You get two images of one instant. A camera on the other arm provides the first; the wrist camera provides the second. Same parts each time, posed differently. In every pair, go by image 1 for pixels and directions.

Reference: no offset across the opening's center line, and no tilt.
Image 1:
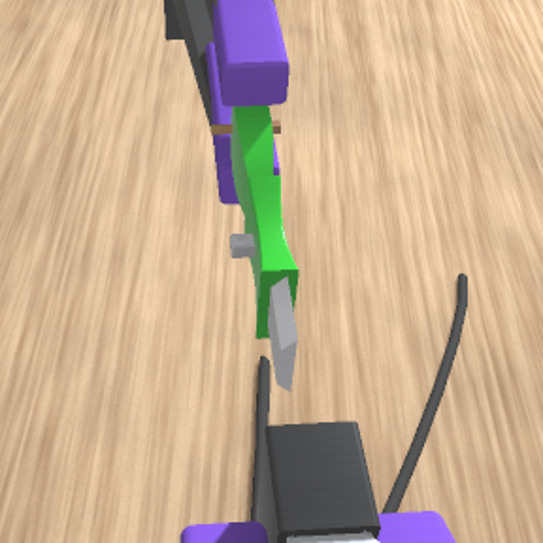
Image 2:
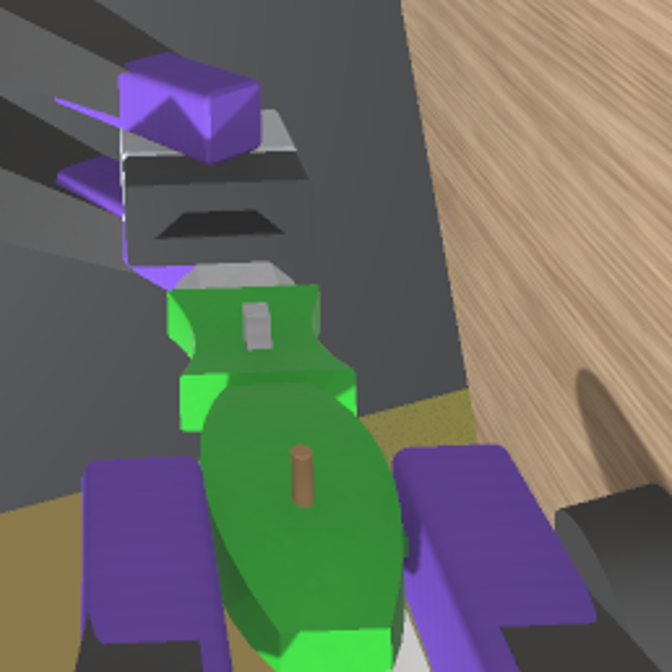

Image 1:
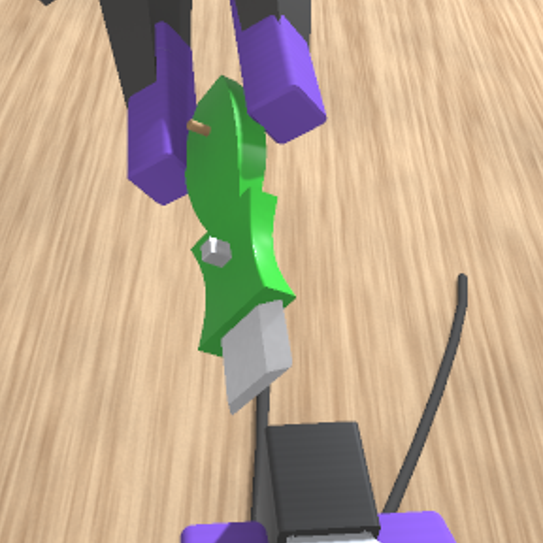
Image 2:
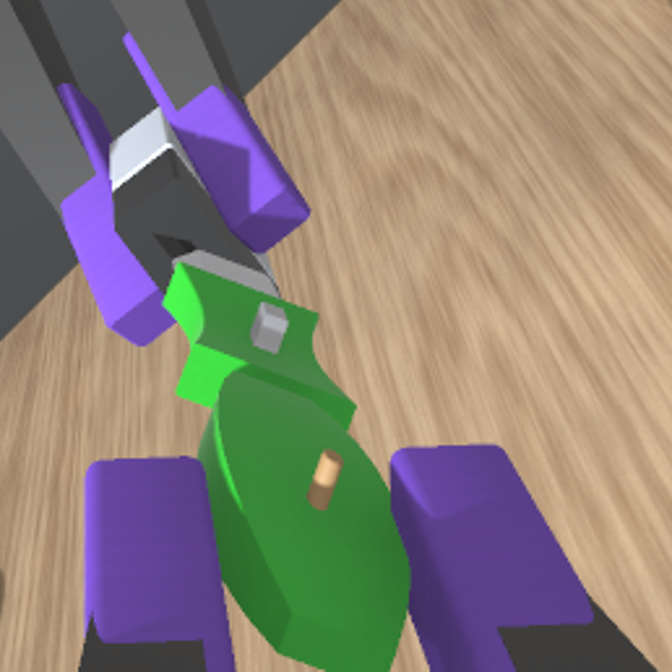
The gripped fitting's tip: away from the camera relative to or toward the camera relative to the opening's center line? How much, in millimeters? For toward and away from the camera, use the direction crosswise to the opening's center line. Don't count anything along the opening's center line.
Toward, 2.8 mm
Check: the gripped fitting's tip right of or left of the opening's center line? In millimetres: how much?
Left, 3.8 mm
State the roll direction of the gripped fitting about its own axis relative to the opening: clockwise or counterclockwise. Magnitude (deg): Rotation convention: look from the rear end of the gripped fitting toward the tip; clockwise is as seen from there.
Counterclockwise, 31.8 degrees
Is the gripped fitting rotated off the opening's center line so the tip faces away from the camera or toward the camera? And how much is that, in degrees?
Toward, 0.3 degrees
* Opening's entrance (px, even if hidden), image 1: (303, 473)
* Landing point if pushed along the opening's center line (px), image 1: (263, 464)
